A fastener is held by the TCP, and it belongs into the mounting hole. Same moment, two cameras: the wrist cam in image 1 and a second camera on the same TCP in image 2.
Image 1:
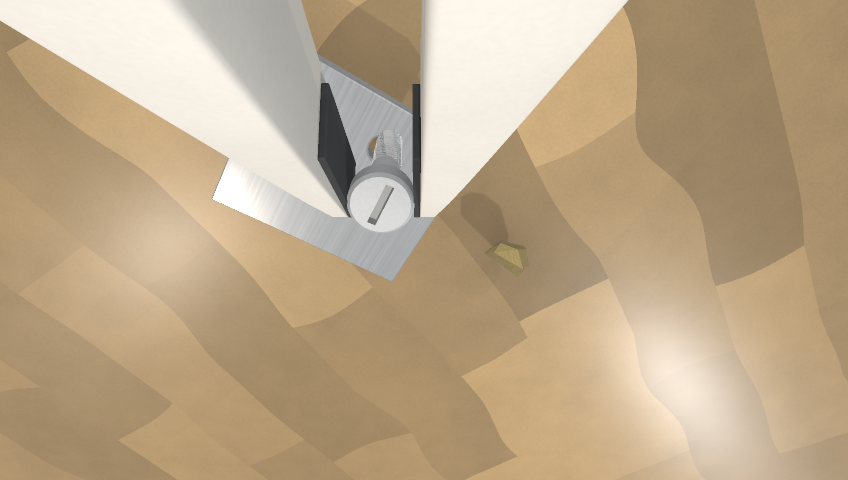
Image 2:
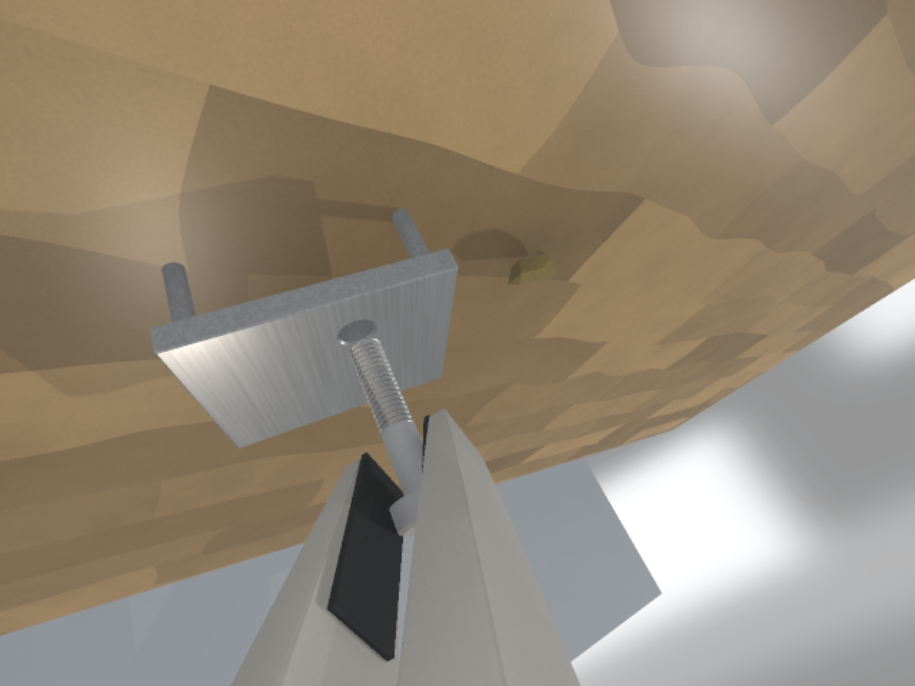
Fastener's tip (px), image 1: x=389, y=141
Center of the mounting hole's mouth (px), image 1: x=382, y=150
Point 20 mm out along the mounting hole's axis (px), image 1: x=378, y=174
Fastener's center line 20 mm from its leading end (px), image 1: x=386, y=166
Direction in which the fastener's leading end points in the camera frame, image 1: [-0.03, -0.50, 0.86]
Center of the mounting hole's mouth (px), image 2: x=357, y=332
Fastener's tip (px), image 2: x=364, y=346
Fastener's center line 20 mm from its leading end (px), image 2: x=393, y=419
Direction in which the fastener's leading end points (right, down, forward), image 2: [-0.41, -0.81, 0.43]
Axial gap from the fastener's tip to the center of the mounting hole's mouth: 9 mm
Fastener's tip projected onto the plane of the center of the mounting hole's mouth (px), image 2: x=353, y=318
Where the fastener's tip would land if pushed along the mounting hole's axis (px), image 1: x=391, y=133
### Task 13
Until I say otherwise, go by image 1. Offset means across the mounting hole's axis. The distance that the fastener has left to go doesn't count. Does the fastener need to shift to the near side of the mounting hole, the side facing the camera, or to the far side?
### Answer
far
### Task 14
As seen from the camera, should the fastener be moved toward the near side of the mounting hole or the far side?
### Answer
far
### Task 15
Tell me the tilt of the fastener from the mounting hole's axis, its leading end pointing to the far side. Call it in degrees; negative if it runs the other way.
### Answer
0
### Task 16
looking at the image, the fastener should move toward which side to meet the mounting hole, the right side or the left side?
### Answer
the left side
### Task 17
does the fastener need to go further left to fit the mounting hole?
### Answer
yes
